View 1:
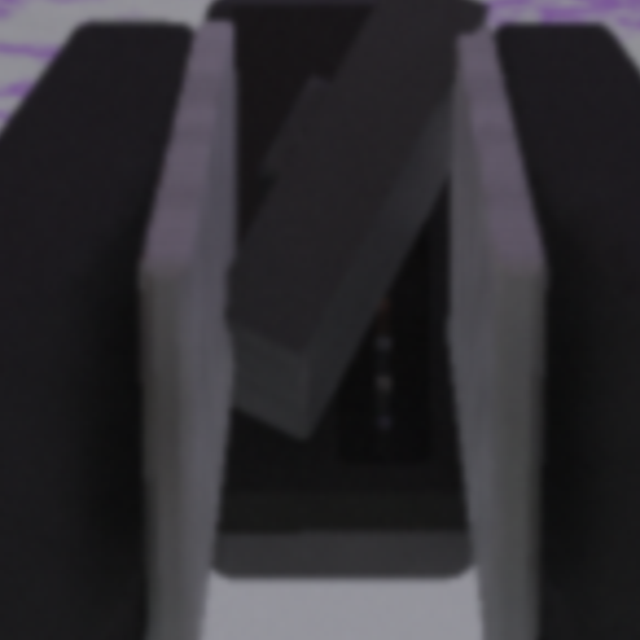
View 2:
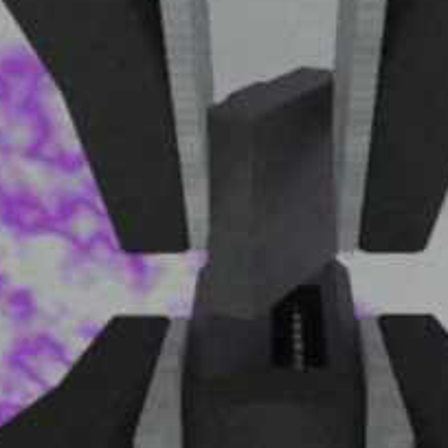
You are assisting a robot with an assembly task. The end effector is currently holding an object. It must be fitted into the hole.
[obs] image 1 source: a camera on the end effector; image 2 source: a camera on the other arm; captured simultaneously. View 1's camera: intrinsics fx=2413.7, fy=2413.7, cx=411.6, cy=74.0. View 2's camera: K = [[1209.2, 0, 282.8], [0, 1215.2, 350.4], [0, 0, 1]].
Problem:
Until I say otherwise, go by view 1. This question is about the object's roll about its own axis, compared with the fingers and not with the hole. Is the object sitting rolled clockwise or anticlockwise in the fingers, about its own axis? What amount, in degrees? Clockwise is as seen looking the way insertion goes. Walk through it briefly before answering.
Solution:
Across its leading end, its midline runs from (311, 256) to (386, 292)
Square in the fingers, that would run from (307, 274) to (390, 274)
So it's rolled about 27° clockwise
Final answer: 27° clockwise
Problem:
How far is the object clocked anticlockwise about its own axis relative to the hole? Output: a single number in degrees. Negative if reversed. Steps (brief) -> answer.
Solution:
Across its leading end, its midline runs from (311, 256) to (386, 292)
Matched to the hole, that would run from (307, 274) to (390, 274)
So it's rolled about 27° clockwise
Final answer: -27
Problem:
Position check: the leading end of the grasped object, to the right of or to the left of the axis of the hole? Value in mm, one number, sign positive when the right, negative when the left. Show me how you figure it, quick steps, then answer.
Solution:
Leading end at (348, 274), hole at (383, 296)
Gap along the axis ≈ 4.5 mm
Pushed straight in, it lands at (348, 298)
Its miss has a component of 34.9 px to the left
Scale that way ≈ 16.26 px/mm
Offset = 34.9 / 16.26 = 2.1 mm
Final answer: -2.1
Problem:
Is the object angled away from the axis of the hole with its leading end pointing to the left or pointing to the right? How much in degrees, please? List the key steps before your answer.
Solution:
Leading end at (348, 274)
10 mm back along its center line: (350, 216)
If it were straight, that would be at (349, 218)
The difference has a component of 0.9 px to the right
At about 17.88 px/mm, that's 0.9 / 17.88 = 0.1 mm
Its back end leans asin(0.1 / 10) = 1° that way, so its leading end points to the left
Final answer: 1° left
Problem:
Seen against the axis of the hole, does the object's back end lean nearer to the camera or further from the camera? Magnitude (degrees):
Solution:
0°
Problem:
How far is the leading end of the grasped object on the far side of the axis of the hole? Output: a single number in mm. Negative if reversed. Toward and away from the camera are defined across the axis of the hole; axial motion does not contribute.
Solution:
-0.2
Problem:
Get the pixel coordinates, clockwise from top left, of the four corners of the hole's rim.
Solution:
(338, 136), (427, 136), (431, 464), (337, 464)
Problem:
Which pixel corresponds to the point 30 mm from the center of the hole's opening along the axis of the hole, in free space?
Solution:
(393, 111)
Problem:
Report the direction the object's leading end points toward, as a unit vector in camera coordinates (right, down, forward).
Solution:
[-0.03, 0.40, 0.92]
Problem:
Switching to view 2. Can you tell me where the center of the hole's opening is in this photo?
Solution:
(297, 322)
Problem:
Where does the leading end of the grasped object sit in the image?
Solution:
(277, 282)
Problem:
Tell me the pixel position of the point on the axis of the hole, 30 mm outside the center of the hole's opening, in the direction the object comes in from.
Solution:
(299, 29)
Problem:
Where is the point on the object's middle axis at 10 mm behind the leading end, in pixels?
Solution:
(277, 188)
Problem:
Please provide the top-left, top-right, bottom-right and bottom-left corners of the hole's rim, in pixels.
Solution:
(271, 284), (320, 284), (329, 367), (271, 367)
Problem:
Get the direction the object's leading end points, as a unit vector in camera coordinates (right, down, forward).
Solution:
[0.00, 0.91, 0.42]
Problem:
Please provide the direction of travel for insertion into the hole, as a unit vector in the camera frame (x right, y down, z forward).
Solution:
[0.00, 0.90, 0.43]
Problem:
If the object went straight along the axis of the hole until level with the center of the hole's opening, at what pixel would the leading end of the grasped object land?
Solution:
(277, 323)
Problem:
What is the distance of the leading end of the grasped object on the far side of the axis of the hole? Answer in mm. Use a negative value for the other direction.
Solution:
-0.1
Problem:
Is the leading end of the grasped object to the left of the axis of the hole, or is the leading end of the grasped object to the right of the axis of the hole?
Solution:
Left
